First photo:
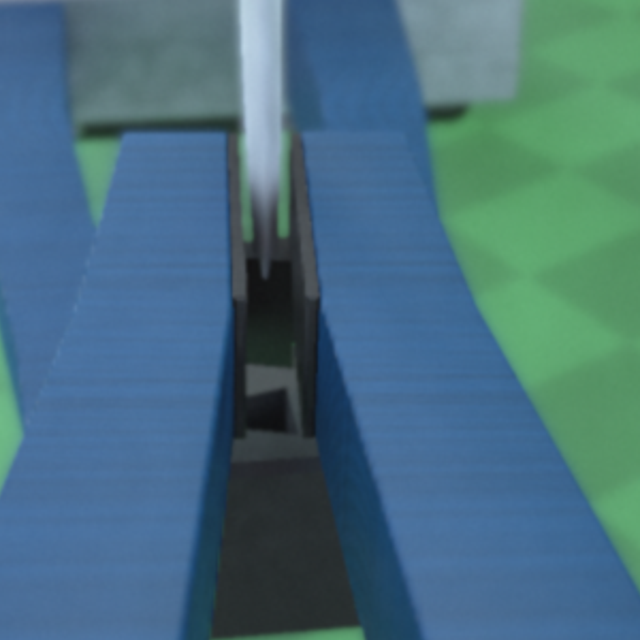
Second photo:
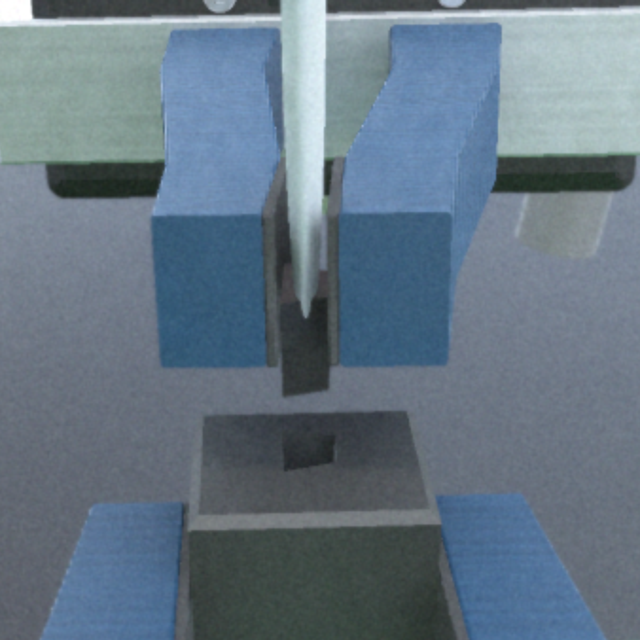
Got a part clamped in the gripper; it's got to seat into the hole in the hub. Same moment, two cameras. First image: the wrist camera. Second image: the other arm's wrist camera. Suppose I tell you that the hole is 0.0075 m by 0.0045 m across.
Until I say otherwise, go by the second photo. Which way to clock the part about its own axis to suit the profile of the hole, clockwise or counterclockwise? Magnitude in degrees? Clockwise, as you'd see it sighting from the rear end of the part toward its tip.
5° counterclockwise
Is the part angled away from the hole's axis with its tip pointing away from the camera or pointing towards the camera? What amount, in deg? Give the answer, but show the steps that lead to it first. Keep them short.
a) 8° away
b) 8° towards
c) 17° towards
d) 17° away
Tip at (307, 377)
20 mm back along its center line: (304, 143)
If it were straight, that would be at (305, 131)
The difference has a component of 9.8 px towards the camera
At about 3.67 px/mm, that's 9.8 / 3.67 = 2.7 mm
Its rear end leans asin(2.7 / 20) = 8° that way, so its tip points away from the camera
Answer: a
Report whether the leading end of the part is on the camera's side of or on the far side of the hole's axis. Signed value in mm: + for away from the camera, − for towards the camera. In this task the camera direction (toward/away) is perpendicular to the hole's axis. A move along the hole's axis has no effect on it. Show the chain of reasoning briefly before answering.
The second photo: tip at (307, 377), hole at (309, 449)
The first photo: tip at (267, 354), hole at (264, 412)
Let g be the gap along the axis, d the offset away from the second photo's camera, and s the offset to the right in the second photo
s ≈ -0.2 mm
In the second photo it looks 5.9 mm out along the axis: 0.89 g + 0.46 d = 5.9
In the first photo it looks 4.4 mm out along the axis: 0.86 g - 0.52 d - 0.03 s = 4.4
Solving: g = 5.9 mm, d = 1.4 mm
Answer: 1.4
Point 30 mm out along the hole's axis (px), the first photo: (259, 50)
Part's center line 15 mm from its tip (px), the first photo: (263, 166)
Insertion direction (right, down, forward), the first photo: [0.01, 0.90, 0.43]
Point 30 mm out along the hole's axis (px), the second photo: (307, 79)
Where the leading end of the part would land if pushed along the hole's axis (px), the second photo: (307, 442)
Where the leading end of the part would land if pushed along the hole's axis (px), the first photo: (268, 420)
